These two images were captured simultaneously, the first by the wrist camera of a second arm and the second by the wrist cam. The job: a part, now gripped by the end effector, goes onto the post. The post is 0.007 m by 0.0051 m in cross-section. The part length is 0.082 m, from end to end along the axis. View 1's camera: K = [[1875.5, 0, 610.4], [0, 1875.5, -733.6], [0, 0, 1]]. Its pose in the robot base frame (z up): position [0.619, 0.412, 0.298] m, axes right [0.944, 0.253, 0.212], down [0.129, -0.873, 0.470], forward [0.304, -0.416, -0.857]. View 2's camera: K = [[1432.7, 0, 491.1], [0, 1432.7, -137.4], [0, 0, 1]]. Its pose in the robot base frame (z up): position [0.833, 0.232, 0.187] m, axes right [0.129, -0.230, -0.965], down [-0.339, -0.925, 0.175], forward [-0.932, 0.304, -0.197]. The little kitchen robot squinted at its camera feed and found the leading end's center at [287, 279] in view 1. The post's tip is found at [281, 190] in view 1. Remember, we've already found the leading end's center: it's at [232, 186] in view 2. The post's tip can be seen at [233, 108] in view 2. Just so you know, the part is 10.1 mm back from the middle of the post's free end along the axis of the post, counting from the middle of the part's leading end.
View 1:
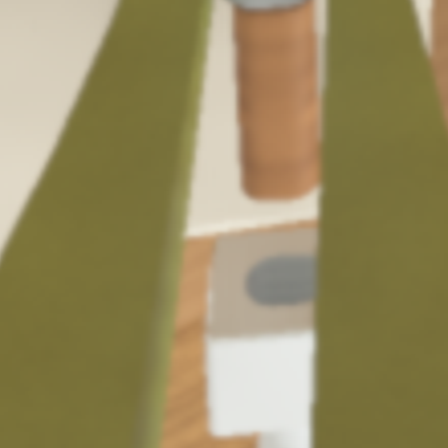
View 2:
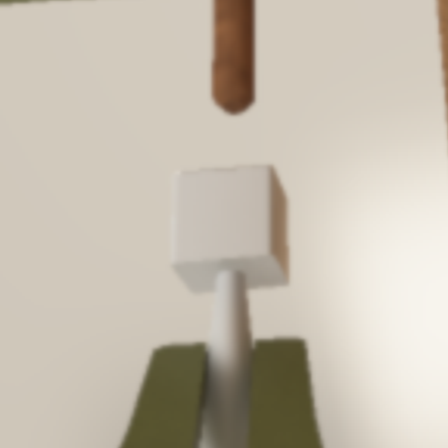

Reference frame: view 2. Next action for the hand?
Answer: It's lined up and straight, so push it straight on.
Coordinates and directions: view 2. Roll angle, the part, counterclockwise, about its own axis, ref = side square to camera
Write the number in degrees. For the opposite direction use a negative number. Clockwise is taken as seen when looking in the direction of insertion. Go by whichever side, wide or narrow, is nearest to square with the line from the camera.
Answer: 10
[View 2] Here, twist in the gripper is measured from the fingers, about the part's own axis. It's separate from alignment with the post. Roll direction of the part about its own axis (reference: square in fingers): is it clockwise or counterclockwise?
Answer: counterclockwise
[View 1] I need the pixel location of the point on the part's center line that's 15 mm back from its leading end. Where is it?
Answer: [292, 406]
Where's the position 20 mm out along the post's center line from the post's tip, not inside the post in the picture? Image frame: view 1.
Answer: [288, 364]
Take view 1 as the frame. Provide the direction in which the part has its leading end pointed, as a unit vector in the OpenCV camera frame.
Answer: [0.02, -0.95, -0.32]
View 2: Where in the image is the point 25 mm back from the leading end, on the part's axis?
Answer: [230, 402]
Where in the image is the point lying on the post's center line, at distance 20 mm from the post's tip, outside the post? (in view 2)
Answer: [231, 268]
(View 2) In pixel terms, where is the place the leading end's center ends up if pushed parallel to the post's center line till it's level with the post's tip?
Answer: [233, 107]
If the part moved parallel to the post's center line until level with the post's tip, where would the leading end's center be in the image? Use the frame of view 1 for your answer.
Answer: [283, 190]
